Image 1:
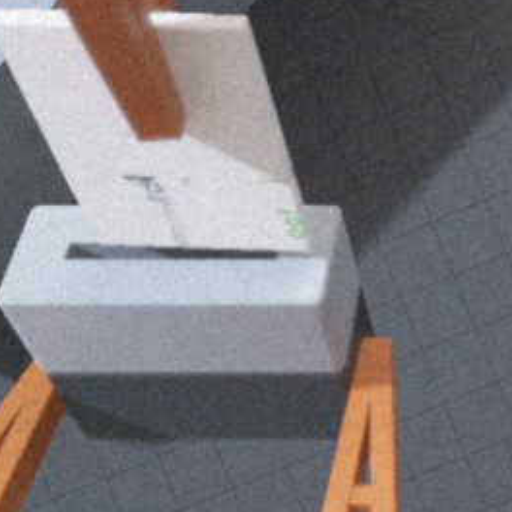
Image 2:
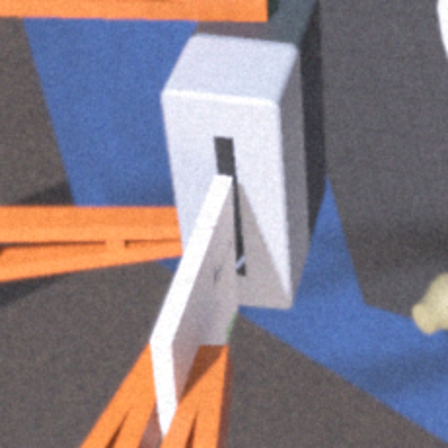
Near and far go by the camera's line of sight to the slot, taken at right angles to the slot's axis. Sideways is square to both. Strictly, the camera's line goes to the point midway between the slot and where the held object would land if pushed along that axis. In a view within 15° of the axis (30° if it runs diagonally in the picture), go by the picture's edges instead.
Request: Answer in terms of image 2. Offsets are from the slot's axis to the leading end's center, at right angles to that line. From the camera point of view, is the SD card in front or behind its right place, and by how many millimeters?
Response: Behind, 4.4 mm
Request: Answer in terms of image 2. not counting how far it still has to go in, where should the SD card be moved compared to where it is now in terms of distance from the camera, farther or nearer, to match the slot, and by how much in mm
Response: nearer, 4.4 mm
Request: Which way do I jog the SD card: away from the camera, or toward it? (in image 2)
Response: toward
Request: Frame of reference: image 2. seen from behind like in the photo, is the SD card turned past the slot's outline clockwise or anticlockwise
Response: clockwise
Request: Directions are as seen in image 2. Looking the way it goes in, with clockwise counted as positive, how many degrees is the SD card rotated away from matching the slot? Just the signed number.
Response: +3
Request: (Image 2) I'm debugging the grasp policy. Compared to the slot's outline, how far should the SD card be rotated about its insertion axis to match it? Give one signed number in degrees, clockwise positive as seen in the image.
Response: -3°
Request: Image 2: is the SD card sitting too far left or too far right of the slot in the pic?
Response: too far right
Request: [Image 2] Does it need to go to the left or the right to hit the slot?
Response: left
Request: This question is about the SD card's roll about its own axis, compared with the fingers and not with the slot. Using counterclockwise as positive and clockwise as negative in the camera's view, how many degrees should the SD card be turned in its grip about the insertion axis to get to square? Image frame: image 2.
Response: +8°
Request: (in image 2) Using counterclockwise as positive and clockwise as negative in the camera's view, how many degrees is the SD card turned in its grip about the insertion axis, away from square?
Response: -8°
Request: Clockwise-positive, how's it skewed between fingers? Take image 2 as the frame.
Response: +8°
